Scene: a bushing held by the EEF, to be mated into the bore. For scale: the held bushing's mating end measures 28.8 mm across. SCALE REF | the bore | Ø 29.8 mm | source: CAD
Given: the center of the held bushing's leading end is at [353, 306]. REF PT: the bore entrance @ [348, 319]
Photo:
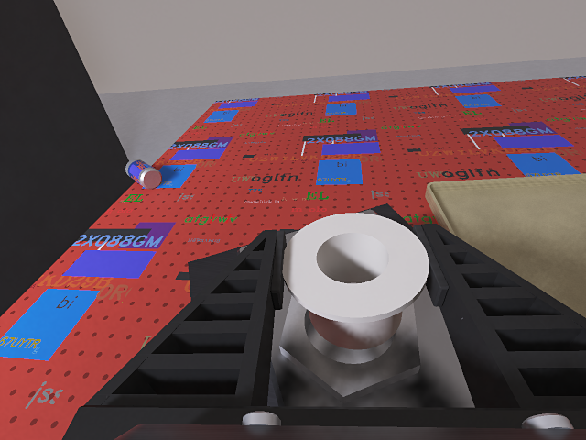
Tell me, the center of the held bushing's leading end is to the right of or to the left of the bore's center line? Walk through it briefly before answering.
Bottom at [353, 306], bore at [348, 319]
Gap along the axis ≈ 7.5 mm
Pushed straight in, it lands at [353, 320]
Its miss has a component of 4.7 px right
Scale that way ≈ 3.08 px/mm
Offset = 4.7 / 3.08 = 1.5 mm
=> right
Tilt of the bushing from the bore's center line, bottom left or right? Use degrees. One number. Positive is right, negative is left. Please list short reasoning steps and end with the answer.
Bottom at [353, 306]
20 mm back along its center line: [352, 262]
If it were straight, that would be at [355, 262]
The difference has a component of 3.1 px left
At about 3.68 px/mm, that's 3.1 / 3.68 = 0.8 mm
Its rear end leans asin(0.8 / 20) = 2° that way, so its bottom points right
=> +2
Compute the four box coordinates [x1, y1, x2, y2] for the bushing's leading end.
[308, 272, 401, 349]
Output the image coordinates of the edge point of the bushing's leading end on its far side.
[354, 272]
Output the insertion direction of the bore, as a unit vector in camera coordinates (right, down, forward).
[0.10, 0.79, 0.61]
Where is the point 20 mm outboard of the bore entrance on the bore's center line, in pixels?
[349, 279]
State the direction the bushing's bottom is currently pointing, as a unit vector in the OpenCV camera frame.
[0.15, 0.78, 0.61]
